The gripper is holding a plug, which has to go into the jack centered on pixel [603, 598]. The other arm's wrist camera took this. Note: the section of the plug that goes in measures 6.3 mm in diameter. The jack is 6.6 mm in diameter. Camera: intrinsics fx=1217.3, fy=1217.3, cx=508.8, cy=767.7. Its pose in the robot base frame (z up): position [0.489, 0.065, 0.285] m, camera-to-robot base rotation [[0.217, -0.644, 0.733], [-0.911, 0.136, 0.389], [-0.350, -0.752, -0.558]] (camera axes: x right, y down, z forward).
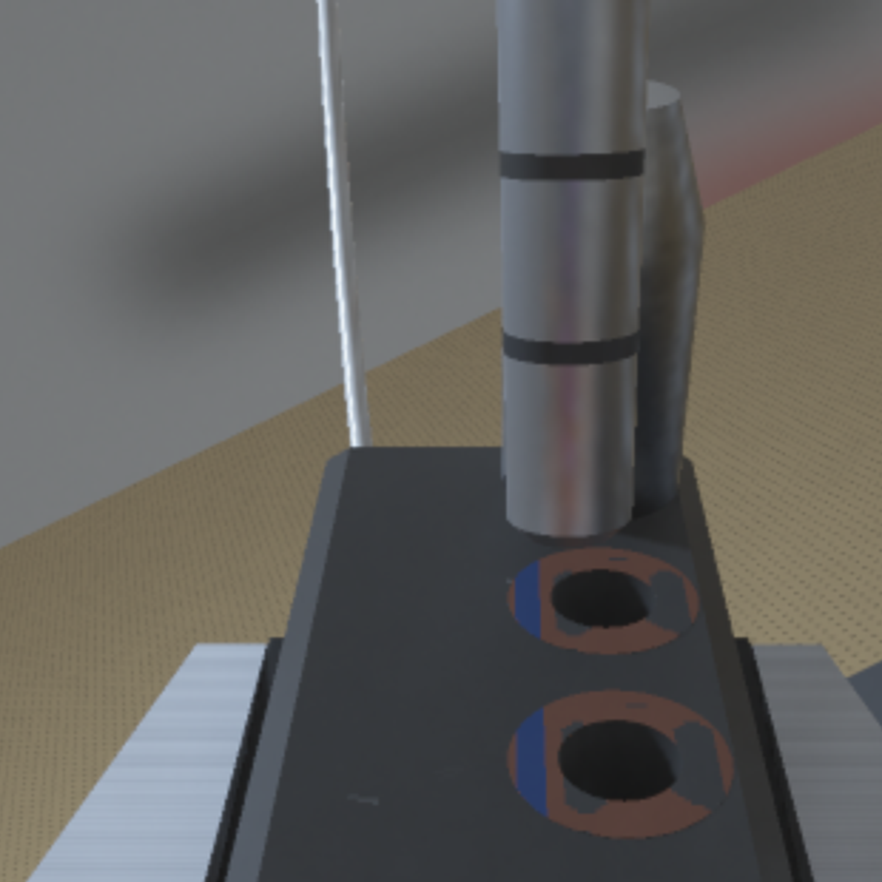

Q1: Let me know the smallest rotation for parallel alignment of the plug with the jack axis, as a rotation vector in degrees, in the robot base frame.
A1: [3, -9, -4]

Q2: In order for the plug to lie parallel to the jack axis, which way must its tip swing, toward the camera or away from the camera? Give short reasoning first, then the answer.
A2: If it were straight, the plug would be seen about 60° from end-on
It's seen about 70° from end-on
Its tail end leans 70 - 60 = 10° away from the camera, so its tip points toward the camera
Final answer: away

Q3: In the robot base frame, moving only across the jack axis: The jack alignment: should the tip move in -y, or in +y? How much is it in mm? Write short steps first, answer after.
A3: Move right ≈ 2.1 mm, along [0.14, -0.92, -0.36]
Move away from the camera ≈ 9.1 mm, along [0.99, 0.13, 0.05]
y: 2.1 × -0.92 + 9.1 × 0.13 = -0.7 mm
Final answer: 0.7 mm -y

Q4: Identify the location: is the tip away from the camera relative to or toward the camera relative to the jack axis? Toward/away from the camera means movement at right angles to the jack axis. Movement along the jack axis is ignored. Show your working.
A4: Tip at (568, 532), jack at (603, 598)
Gap along the axis ≈ 9.9 mm
Pushed straight in, it lands at (563, 686)
Its miss has a component of 89.8 px toward the camera
Scale that way ≈ 9.82 px/mm
Offset = 89.8 / 9.82 = 9.1 mm
Final answer: toward

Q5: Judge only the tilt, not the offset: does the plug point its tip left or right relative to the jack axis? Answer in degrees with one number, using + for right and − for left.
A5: 2

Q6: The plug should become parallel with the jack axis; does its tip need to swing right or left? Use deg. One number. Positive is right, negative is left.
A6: -2

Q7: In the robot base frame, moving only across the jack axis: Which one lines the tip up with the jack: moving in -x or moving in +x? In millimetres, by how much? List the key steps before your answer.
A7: Move right ≈ 2.1 mm, along [0.14, -0.92, -0.36]
Move away from the camera ≈ 9.1 mm, along [0.99, 0.13, 0.05]
x: 2.1 × 0.14 + 9.1 × 0.99 = 9.3 mm
Final answer: 9.3 mm +x

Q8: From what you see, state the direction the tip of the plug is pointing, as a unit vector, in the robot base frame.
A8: [-0.17, 0.30, -0.94]

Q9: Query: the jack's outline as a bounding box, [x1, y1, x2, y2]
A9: [550, 570, 656, 628]

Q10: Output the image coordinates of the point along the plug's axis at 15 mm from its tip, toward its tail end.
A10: (571, 211)

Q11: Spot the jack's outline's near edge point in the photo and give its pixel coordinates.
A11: (602, 628)

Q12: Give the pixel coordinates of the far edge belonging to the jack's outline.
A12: (603, 570)

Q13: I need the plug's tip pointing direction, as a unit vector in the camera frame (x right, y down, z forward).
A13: [0.02, 0.86, 0.51]

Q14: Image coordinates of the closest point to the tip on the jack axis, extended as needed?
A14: (611, 451)

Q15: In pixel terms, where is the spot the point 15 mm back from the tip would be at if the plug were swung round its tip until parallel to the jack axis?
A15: (580, 225)
